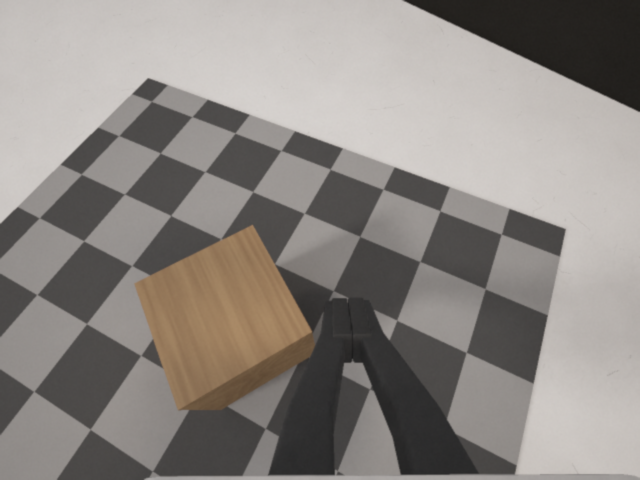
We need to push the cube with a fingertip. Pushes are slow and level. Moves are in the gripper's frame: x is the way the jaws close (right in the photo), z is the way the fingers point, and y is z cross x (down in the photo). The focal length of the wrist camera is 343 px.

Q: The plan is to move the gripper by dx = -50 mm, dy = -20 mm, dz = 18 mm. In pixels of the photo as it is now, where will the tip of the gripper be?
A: (253, 261)

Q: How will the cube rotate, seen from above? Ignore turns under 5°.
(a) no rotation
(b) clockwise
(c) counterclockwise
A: c
